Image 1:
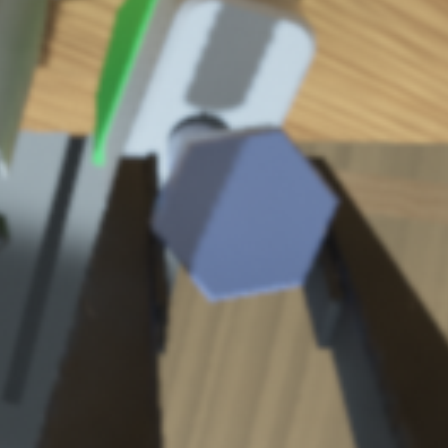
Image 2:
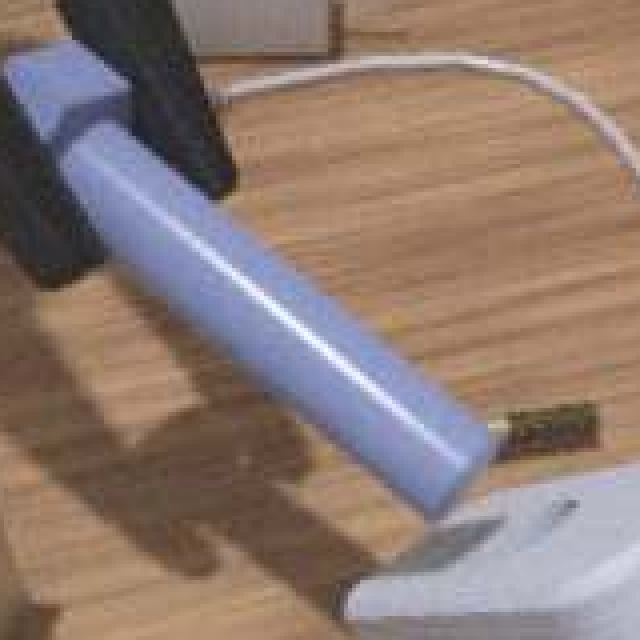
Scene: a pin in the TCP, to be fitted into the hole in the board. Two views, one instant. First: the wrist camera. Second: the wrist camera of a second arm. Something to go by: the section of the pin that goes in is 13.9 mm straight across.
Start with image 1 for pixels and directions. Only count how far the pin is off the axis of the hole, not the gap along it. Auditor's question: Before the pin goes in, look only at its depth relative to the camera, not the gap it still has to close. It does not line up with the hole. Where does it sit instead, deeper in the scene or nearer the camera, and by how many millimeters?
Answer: Nearer the camera, 3 mm
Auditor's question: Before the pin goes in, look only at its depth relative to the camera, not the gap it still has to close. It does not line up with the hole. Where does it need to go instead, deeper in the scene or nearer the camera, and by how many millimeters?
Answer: Deeper in the scene, 3 mm
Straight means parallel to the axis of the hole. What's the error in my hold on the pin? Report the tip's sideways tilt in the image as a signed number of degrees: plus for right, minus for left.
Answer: -4°
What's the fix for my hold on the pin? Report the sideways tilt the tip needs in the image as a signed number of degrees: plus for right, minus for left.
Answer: 4°
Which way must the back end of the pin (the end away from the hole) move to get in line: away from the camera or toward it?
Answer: Away from the camera
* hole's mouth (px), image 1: [200, 141]
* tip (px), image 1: [196, 155]
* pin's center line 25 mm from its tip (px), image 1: [207, 168]
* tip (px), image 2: [465, 481]
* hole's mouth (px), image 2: [522, 532]
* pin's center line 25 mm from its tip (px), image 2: [316, 358]
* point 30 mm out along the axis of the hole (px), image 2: [402, 323]
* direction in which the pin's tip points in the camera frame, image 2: [0.75, 0.65, -0.13]
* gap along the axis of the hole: 9 mm
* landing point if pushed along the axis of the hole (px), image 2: [501, 544]
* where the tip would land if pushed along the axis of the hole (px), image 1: [193, 133]
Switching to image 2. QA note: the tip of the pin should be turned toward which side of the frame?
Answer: Left
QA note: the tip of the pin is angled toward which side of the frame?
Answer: Right
